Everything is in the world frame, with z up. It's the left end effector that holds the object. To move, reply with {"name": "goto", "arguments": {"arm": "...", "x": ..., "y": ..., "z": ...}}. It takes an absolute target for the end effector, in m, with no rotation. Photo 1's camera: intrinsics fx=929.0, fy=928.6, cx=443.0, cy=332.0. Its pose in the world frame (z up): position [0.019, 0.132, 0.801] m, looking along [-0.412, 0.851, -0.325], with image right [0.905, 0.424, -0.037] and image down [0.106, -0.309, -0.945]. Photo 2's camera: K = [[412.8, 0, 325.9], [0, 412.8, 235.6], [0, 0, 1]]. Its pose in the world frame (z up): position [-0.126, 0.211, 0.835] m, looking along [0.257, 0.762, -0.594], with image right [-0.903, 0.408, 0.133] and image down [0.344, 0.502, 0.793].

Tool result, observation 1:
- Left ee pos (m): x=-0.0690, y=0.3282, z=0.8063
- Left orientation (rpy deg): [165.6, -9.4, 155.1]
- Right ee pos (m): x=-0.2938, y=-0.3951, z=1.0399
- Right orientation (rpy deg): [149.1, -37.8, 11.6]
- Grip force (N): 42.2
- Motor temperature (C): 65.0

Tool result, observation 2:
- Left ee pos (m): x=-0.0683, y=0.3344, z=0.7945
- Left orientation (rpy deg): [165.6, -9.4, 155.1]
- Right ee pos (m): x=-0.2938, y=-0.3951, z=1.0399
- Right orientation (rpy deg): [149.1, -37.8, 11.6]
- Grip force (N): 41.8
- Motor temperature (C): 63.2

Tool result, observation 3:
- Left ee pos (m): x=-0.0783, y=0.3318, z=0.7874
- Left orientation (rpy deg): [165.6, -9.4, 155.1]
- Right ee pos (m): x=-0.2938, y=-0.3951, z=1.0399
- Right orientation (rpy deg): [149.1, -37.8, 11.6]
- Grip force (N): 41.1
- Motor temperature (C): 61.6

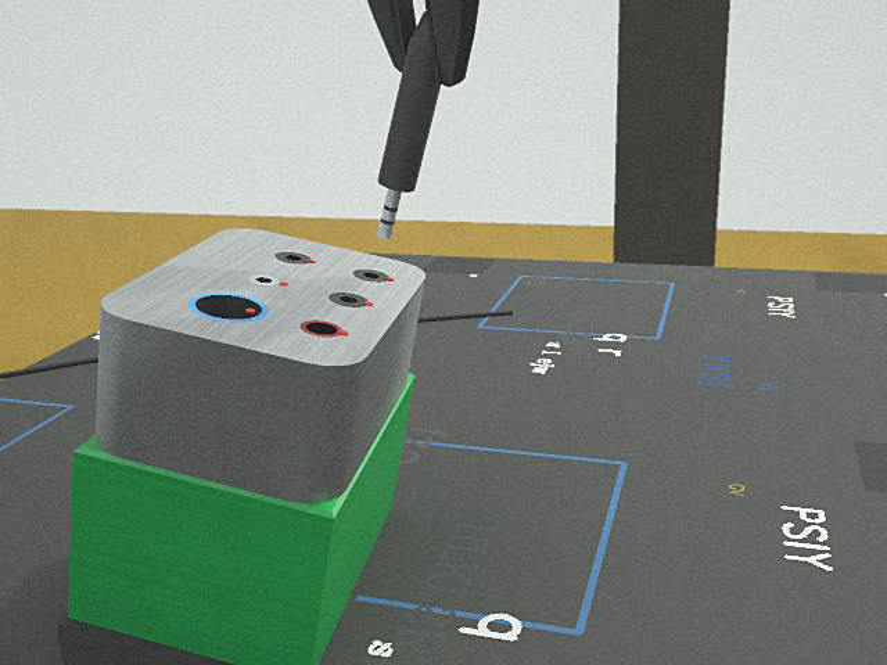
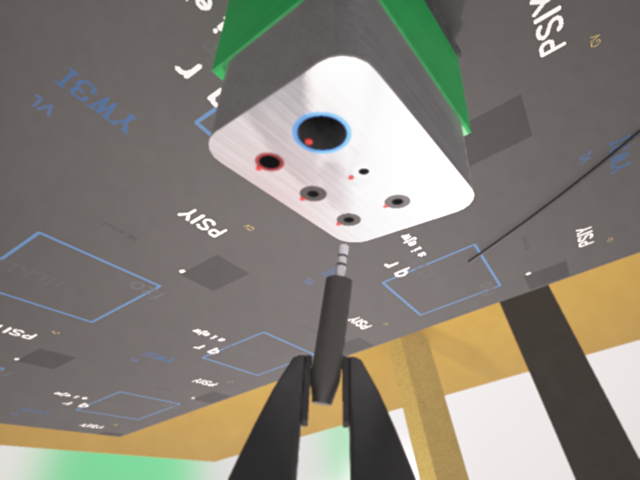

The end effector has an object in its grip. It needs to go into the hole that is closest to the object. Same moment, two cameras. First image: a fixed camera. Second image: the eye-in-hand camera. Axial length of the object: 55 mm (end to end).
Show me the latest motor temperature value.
61.6 C
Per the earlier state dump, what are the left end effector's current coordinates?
x=-0.0783, y=0.3318, z=0.7874
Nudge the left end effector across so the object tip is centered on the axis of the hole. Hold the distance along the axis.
{"name": "goto", "arguments": {"arm": "left", "x": -0.0800, "y": 0.3318, "z": 0.7878}}
